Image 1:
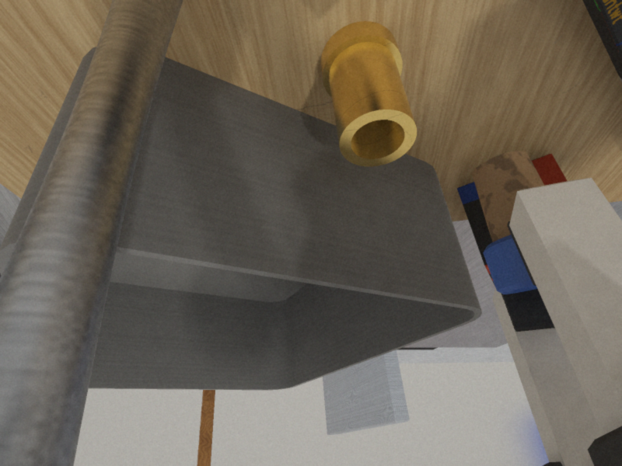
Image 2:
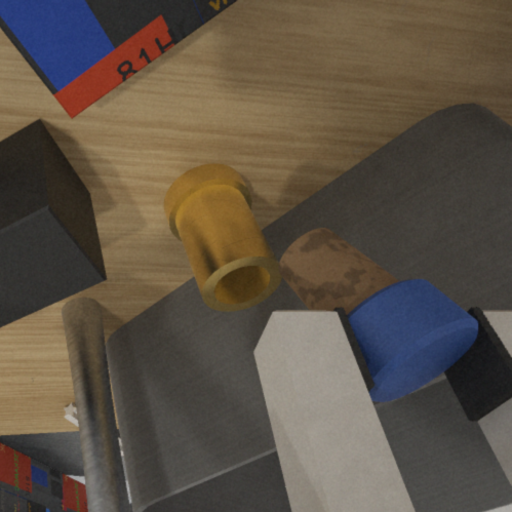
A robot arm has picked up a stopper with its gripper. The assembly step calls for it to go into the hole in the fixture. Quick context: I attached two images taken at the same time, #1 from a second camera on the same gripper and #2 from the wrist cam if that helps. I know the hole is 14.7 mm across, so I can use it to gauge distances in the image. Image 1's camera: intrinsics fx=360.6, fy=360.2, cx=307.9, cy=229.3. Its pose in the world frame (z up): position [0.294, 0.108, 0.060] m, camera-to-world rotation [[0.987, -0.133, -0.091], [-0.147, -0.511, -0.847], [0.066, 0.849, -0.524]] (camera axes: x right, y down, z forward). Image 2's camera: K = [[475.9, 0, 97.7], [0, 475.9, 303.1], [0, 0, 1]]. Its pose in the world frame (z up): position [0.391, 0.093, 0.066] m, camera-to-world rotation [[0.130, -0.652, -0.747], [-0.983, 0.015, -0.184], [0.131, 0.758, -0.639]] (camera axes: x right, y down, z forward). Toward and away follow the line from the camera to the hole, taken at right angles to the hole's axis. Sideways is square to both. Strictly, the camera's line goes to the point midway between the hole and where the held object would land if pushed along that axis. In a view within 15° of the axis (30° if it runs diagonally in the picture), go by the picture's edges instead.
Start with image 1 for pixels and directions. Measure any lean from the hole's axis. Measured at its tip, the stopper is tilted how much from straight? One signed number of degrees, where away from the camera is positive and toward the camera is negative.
-14°
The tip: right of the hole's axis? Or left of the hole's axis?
right
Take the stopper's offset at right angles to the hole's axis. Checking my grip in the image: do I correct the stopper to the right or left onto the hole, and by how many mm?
Left, 25.4 mm
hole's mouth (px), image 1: [377, 140]
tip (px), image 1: [499, 165]
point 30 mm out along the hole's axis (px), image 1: [399, 234]
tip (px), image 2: [306, 253]
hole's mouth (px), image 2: [241, 285]
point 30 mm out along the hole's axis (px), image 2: [286, 386]
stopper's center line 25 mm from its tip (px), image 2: [404, 347]
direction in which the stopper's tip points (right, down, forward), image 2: [-0.36, -0.68, 0.64]
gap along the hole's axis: 15.8 mm
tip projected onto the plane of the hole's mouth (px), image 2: [276, 203]
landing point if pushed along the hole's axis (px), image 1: [478, 119]
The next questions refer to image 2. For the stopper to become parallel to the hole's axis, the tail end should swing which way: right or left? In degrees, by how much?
left, 13°
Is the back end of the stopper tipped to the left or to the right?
right
